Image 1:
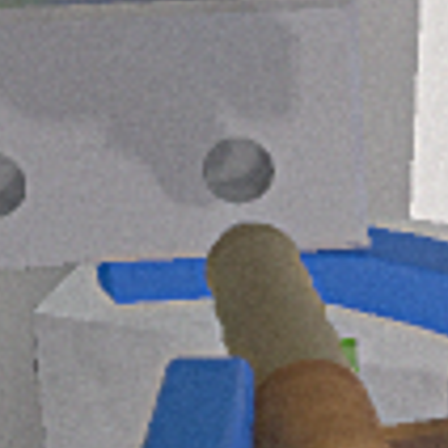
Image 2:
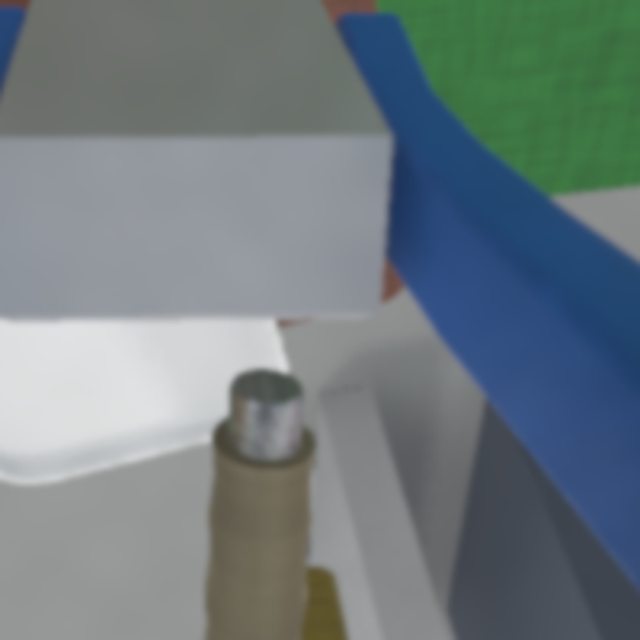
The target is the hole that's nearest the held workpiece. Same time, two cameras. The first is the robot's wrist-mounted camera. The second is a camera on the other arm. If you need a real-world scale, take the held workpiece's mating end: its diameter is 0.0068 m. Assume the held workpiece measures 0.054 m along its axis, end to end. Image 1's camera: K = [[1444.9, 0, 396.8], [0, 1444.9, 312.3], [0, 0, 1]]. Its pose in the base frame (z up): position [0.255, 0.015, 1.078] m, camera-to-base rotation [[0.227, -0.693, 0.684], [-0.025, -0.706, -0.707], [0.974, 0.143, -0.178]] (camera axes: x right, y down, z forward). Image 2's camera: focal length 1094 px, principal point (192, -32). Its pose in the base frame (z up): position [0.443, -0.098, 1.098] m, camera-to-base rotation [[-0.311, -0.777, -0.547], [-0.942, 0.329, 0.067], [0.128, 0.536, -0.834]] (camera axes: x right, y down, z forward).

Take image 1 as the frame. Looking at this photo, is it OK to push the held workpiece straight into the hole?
Not yet. Tilt the held workpiece's rear end 8° left and 3° to the far side, pivoting on its tip. Move the held workpiece 1.6 mm left and 3.6 mm to the near side. Then push it straight in.
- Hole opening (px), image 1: (238, 170)
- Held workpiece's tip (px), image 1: (247, 251)
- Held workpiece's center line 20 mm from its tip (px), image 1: (274, 325)
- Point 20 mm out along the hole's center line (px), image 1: (232, 237)
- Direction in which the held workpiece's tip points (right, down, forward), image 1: [-0.22, -0.37, 0.91]
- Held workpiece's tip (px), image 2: (266, 385)
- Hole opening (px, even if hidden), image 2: (228, 237)
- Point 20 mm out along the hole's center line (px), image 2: (223, 429)
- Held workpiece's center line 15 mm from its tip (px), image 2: (258, 537)
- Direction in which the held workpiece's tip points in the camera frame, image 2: [0.04, -0.99, -0.12]
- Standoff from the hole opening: 14.6 mm
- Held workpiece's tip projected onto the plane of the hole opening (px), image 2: (272, 242)
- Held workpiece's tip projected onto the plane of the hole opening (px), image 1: (250, 202)
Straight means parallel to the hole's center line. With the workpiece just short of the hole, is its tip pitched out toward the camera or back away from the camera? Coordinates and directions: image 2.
Back away from the camera
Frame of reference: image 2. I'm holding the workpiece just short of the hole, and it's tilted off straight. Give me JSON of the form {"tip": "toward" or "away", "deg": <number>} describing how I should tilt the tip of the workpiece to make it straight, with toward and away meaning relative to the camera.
{"tip": "toward", "deg": 9}
